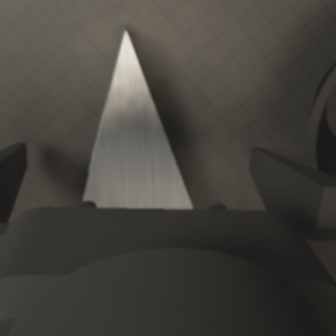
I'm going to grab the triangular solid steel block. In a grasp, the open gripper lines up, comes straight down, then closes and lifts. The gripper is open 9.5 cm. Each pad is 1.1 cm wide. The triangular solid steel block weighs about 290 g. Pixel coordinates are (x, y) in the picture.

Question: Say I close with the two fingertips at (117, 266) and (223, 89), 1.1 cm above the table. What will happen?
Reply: It slips out of the fingers as they lift.
